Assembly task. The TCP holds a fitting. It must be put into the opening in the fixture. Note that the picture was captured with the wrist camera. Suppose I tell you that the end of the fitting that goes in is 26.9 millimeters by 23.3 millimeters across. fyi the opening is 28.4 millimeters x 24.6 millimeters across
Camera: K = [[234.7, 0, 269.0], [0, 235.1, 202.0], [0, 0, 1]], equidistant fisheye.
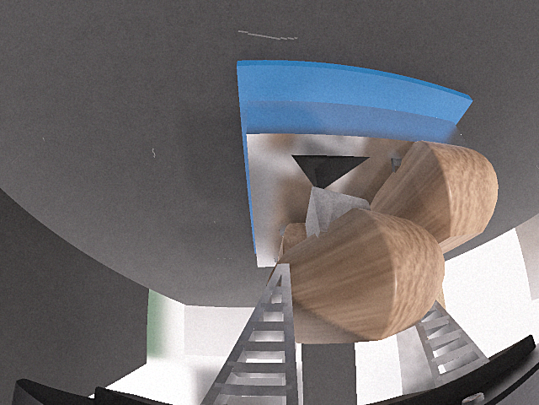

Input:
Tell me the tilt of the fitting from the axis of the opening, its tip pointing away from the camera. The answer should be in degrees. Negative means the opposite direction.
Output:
1

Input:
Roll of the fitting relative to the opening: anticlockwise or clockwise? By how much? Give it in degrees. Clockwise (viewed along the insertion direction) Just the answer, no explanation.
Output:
25° clockwise

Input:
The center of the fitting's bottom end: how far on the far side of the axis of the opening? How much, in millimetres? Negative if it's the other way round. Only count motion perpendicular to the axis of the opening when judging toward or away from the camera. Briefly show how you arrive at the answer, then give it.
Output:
Tip at (328, 203), opening at (327, 169)
Gap along the axis ≈ 10.7 mm
Pushed straight in, it lands at (324, 178)
Its miss has a component of 8.3 px further from the camera
Scale that way ≈ 1.47 px/mm
Offset = 8.3 / 1.47 = 5.6 mm
Answer: 5.6

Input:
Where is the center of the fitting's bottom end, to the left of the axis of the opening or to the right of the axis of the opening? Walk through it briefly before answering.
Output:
Tip at (328, 203), opening at (327, 169)
Gap along the axis ≈ 10.7 mm
Pushed straight in, it lands at (324, 178)
Its miss has a component of 4.9 px to the left
Scale that way ≈ 2.66 px/mm
Offset = 4.9 / 2.66 = 1.8 mm
Answer: left

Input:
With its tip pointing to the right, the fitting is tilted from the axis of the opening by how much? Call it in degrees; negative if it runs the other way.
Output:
-3
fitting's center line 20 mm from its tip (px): (339, 257)
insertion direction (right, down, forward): [-0.04, -0.88, 0.47]
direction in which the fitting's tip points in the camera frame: [-0.08, -0.87, 0.49]
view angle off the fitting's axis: 63°
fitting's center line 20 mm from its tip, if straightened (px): (336, 257)
